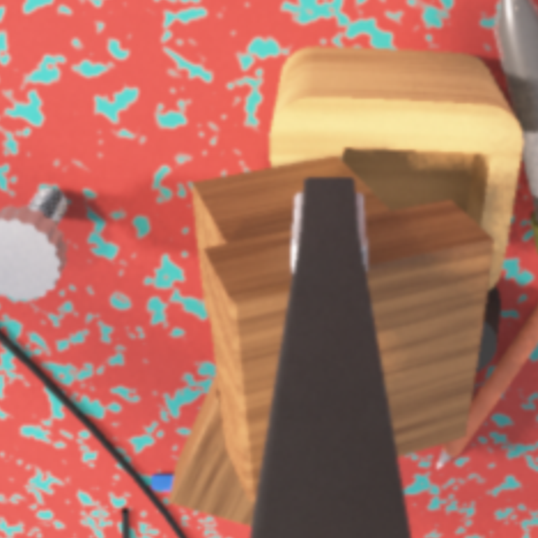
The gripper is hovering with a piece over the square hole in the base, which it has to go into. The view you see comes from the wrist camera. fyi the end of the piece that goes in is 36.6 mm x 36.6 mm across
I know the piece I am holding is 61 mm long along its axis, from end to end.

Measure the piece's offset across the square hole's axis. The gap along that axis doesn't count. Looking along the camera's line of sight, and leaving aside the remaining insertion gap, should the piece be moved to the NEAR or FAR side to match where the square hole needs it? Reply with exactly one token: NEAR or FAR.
FAR

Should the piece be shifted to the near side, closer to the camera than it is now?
No

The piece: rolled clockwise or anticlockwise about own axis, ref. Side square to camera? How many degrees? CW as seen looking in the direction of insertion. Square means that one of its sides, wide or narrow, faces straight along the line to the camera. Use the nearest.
27 deg clockwise

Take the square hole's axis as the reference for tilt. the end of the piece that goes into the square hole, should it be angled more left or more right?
right

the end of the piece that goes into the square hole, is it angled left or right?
left

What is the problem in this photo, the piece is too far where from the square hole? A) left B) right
A

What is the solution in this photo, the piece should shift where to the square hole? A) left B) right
B

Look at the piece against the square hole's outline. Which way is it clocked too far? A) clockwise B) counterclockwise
B

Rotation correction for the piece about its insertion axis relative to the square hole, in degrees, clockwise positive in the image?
+2
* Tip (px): (268, 234)
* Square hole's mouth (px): (412, 215)
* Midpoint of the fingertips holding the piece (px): (329, 330)
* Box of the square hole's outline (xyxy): [338, 147, 491, 277]
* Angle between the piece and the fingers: 22 deg
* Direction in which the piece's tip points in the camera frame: [-0.38, -0.58, 0.72]
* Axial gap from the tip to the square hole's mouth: 11 mm
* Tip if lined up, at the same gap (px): (415, 235)
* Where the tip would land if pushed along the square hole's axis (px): (271, 214)
